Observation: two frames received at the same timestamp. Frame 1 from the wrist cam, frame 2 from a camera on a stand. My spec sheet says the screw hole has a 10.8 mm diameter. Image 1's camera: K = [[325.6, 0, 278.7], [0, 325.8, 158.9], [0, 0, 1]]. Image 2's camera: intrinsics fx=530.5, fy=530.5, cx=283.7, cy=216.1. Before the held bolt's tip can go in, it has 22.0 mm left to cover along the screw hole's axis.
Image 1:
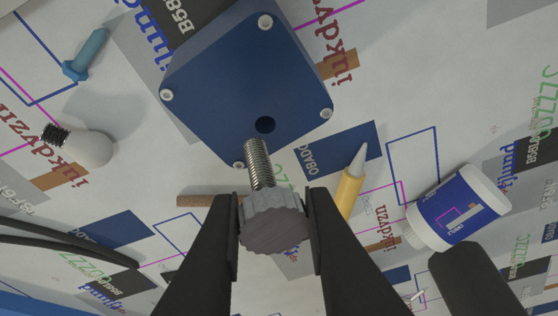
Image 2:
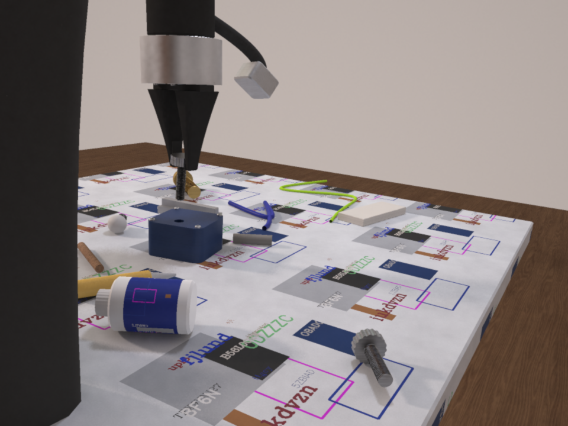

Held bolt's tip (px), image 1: (254, 145)
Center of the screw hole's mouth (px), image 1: (265, 125)
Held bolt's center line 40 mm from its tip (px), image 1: (270, 213)
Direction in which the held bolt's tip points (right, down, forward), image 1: [-0.19, -0.61, 0.77]
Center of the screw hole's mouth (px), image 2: (179, 220)
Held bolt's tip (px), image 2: (179, 199)
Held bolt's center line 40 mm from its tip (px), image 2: (182, 163)
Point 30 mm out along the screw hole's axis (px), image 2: (179, 193)
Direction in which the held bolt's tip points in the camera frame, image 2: [-0.13, 0.93, 0.34]
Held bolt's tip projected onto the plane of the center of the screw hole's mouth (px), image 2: (179, 219)
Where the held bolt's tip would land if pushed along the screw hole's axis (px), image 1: (253, 119)
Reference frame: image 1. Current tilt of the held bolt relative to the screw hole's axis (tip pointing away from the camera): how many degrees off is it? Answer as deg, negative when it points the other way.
0
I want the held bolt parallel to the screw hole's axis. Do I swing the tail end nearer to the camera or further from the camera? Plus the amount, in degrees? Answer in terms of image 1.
0 degrees
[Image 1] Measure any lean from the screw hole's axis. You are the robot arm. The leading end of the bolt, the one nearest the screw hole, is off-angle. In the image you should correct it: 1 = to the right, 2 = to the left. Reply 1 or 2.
1
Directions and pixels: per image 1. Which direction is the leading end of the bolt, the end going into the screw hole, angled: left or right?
left
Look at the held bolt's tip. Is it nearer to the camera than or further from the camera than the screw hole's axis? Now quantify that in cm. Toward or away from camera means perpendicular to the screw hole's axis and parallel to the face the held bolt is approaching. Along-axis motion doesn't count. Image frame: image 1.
Nearer, 0.4 cm
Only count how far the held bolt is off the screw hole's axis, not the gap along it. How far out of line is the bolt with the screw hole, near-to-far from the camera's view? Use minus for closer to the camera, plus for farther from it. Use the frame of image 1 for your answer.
-4 mm
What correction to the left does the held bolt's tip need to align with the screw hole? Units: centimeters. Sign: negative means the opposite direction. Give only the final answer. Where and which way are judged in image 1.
-0.6
